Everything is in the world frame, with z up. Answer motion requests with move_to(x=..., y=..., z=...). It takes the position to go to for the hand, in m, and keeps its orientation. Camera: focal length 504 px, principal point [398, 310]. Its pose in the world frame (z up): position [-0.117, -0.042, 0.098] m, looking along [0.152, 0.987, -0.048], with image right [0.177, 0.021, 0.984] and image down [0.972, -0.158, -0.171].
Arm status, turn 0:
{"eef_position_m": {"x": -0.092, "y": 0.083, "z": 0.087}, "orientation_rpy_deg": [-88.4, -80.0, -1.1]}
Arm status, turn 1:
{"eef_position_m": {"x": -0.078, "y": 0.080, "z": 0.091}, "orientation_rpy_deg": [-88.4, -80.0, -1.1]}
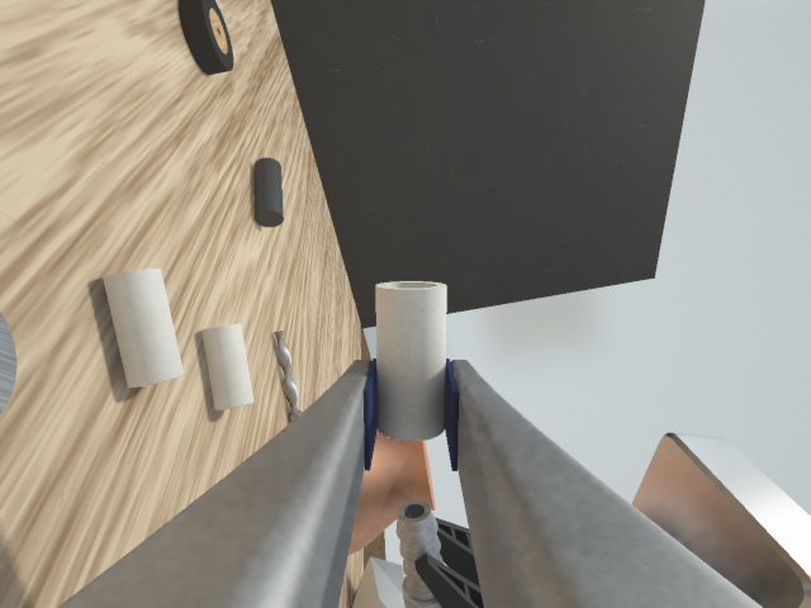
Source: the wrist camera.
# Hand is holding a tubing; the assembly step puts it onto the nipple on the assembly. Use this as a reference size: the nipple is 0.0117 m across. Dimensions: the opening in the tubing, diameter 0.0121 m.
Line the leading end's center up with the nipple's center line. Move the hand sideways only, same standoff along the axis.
move_to(x=-0.079, y=0.086, z=0.088)
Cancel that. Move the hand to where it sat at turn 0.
move_to(x=-0.092, y=0.083, z=0.087)
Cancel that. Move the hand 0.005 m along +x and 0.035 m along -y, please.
move_to(x=-0.073, y=0.045, z=0.091)
